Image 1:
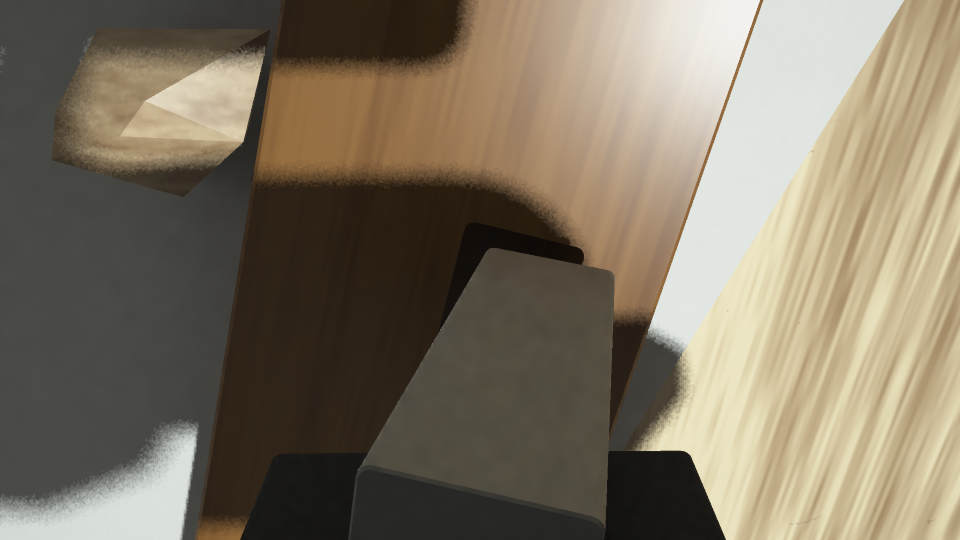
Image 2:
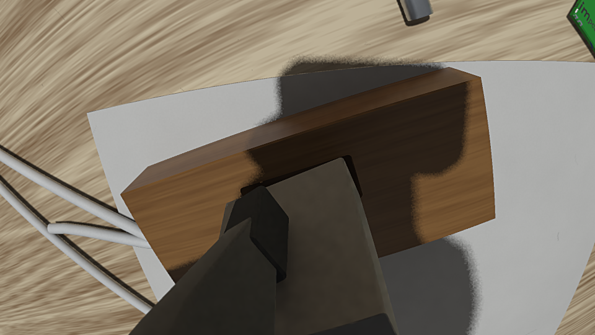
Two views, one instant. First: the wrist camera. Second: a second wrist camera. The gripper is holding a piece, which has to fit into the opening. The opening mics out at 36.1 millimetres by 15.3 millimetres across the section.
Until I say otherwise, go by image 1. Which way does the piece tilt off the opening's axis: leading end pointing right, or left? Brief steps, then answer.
Leading end at [524, 399]
20 mm back along its center line: [499, 492]
If it were straight, that would be at [532, 500]
The difference has a component of 32.1 px left
At about 10.51 px/mm, that's 32.1 / 10.51 = 3.1 mm
Its rear end leans asin(3.1 / 20) = 9° that way, so its leading end points right
=> right
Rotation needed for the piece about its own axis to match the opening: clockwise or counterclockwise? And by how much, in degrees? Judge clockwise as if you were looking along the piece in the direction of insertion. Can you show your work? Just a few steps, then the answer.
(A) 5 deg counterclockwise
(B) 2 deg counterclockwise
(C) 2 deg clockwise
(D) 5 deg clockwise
Across its leading end, its midline runs from [463, 386] to [585, 412]
Matched to the opening, that would run from [465, 381] to [584, 418]
So it's rolled about 5° counterclockwise
=> D
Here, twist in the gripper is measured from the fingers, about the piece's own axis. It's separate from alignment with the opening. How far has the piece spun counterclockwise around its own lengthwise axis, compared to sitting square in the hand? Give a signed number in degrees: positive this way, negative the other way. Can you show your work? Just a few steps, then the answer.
Across its leading end, its midline runs from [463, 386] to [585, 412]
Square in the fingers, that would run from [463, 395] to [586, 403]
So it's rolled about 9° clockwise
=> -9
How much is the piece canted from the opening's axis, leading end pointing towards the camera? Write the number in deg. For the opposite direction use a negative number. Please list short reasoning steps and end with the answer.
If it were straight, the piece would be seen about 29° from end-on
It's seen about 27° from end-on
Its rear end leans 29 - 27 = 2° towards the camera, so its leading end points away from the camera
=> -2
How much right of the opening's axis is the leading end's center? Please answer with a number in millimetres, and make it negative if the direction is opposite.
+4.0
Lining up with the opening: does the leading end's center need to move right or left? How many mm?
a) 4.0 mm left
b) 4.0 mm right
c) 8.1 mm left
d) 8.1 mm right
a
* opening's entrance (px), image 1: [490, 363]
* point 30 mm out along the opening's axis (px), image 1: [490, 500]
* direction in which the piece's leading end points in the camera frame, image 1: [0.17, -0.29, 0.94]
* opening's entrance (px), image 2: [301, 193]
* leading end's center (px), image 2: [292, 200]
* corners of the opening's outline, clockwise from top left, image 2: [238, 188], [350, 153], [363, 196], [257, 227]
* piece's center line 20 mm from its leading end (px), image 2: [294, 252]
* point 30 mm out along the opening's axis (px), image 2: [300, 251]
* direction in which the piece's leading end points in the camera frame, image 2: [-0.04, -0.53, 0.85]
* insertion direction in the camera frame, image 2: [0.02, -0.39, 0.92]
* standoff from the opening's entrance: 10.6 mm
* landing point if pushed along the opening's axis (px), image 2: [293, 184]
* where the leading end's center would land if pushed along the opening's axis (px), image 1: [521, 360]
